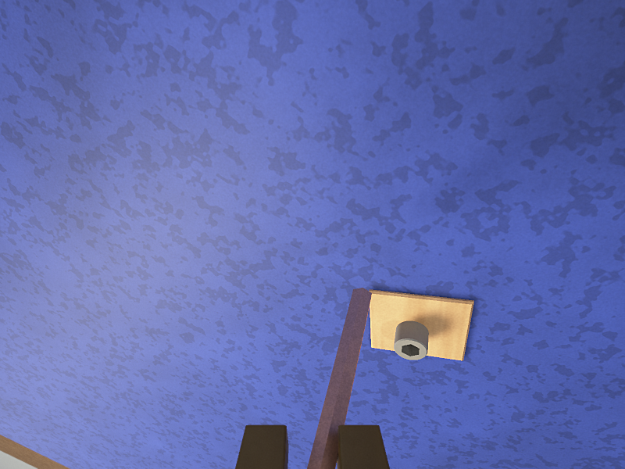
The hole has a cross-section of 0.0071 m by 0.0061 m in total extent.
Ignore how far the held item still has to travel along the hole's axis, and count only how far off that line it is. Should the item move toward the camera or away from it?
away

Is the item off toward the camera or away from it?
toward

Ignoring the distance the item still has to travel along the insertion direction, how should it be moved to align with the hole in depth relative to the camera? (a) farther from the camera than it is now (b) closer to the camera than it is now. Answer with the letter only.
a

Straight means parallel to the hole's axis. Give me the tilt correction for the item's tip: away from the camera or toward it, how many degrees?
Away from the camera, 3°

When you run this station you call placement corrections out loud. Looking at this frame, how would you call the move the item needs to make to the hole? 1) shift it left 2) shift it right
2

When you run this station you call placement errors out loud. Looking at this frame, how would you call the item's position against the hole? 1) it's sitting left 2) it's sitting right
1

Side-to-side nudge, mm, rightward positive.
17.6 mm
